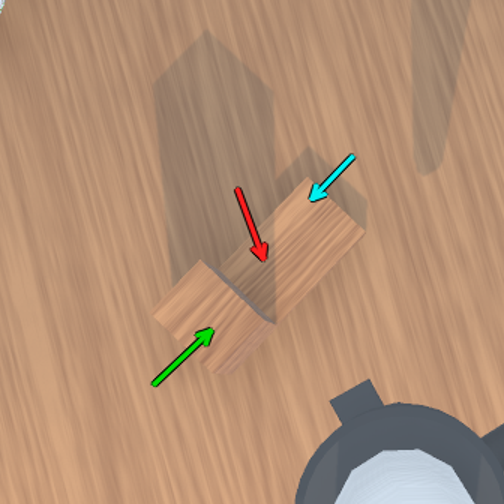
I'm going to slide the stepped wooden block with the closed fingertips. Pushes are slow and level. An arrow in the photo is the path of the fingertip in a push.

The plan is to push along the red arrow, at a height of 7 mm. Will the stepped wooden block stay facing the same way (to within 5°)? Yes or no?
No
